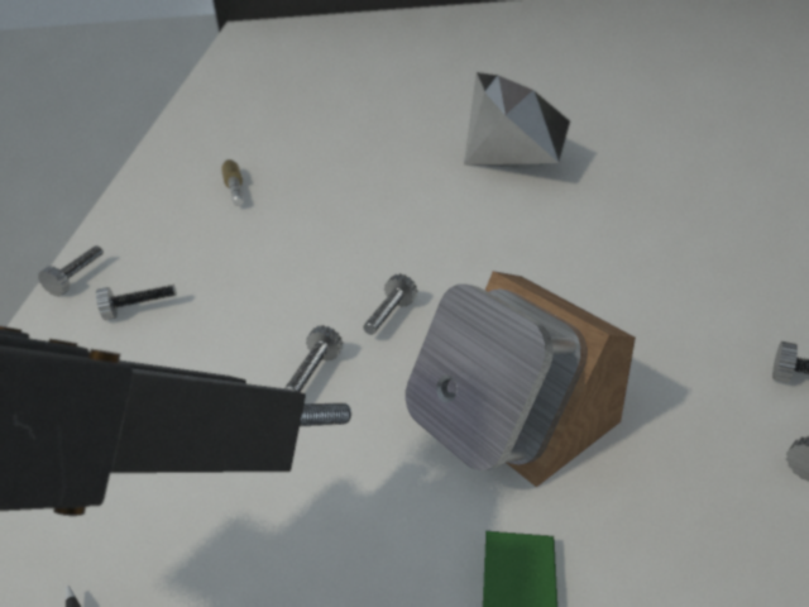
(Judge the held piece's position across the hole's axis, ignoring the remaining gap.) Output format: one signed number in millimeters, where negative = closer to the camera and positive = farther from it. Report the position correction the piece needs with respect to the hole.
-2

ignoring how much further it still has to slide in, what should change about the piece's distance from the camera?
make it closer

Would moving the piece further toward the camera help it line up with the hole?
Yes

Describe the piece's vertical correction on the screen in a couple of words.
Move it up

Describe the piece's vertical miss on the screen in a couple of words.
Too far down

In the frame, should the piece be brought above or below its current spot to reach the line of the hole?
Above
